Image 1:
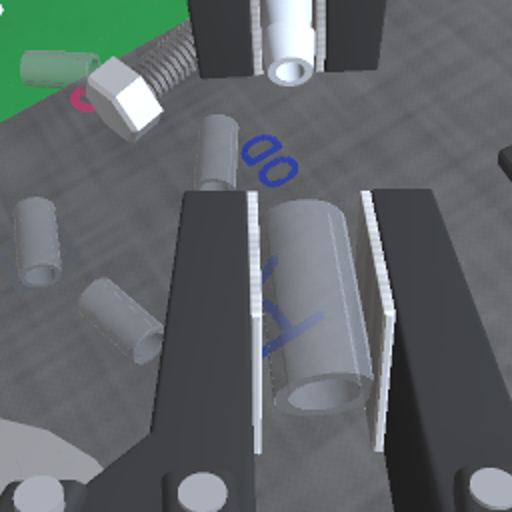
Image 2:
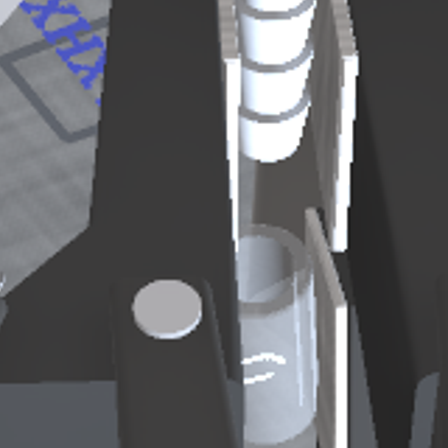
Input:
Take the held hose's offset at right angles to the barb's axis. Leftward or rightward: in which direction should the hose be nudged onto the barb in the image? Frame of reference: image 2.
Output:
Rightward

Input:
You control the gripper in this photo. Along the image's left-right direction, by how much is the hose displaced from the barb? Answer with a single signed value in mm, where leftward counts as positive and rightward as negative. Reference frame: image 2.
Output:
+1 mm

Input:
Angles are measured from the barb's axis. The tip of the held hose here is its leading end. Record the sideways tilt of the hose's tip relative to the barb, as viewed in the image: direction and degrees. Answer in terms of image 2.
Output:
Left, 4°

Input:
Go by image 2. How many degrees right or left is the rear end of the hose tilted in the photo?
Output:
4° right.

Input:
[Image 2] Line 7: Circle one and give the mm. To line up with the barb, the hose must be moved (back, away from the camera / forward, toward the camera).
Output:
Forward, toward the camera, 3 mm

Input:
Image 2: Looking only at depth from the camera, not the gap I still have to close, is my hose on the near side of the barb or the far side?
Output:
It's on the far side.
